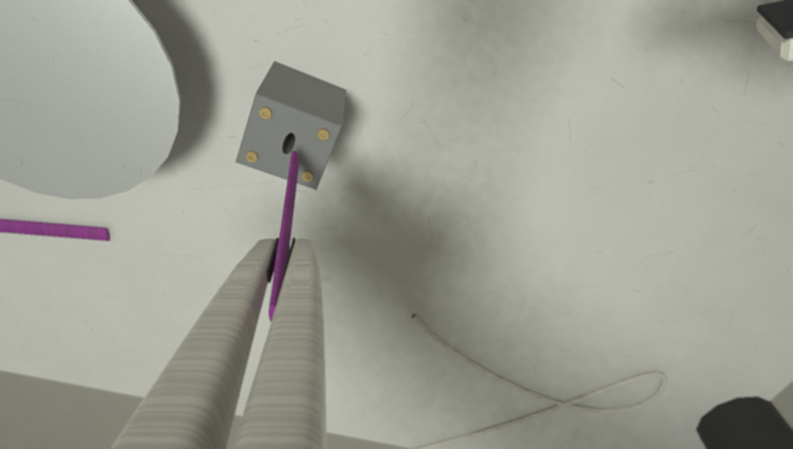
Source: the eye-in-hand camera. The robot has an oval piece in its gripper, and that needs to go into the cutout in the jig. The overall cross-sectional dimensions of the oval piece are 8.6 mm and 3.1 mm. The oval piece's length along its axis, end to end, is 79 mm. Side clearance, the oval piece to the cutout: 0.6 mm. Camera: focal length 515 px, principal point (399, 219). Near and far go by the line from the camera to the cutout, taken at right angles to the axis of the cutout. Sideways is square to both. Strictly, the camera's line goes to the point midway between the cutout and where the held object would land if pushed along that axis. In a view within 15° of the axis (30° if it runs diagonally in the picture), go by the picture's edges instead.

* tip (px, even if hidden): (295, 159)
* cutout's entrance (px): (288, 143)
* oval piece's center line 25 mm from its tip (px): (290, 197)
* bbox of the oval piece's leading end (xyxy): [292, 151, 298, 167]
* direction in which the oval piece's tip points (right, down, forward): [-0.09, -0.61, 0.78]
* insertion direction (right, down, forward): [-0.05, -0.54, 0.84]
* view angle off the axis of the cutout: 26 degrees
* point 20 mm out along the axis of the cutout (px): (281, 166)
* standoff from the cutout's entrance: 5.9 mm
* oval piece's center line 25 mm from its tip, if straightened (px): (285, 191)
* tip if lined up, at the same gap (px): (286, 150)
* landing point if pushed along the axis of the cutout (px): (297, 153)
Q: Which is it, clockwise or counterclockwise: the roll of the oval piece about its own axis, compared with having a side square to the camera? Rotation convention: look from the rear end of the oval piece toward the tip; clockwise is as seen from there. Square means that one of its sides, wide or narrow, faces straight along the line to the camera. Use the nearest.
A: counterclockwise
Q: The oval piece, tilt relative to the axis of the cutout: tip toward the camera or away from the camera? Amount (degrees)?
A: toward, 4 degrees
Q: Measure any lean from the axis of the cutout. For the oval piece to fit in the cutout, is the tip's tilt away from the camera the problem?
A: No
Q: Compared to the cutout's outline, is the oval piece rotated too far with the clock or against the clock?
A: against
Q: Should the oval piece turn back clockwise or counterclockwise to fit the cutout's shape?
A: clockwise
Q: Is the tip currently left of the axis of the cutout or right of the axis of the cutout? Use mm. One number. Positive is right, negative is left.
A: 4.1
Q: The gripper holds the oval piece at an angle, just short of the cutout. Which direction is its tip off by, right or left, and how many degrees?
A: Left, 4 degrees
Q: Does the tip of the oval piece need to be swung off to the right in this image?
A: Yes.
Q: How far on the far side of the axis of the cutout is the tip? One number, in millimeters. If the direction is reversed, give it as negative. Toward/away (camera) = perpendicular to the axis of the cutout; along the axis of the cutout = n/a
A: 2.8
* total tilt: 6 degrees
